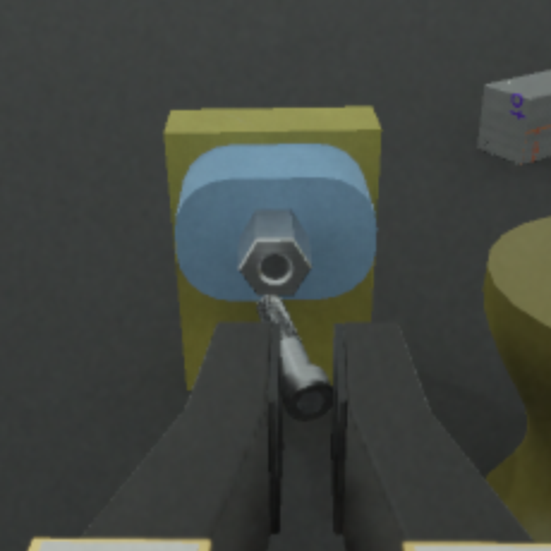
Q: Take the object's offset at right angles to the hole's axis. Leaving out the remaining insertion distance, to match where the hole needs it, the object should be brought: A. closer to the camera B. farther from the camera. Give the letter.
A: A
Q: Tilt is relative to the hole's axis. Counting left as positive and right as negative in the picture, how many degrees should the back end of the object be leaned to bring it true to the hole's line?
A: 12°
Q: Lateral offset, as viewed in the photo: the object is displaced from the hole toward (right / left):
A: Left
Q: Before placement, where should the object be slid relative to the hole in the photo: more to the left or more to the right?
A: It should be slid more to the right.
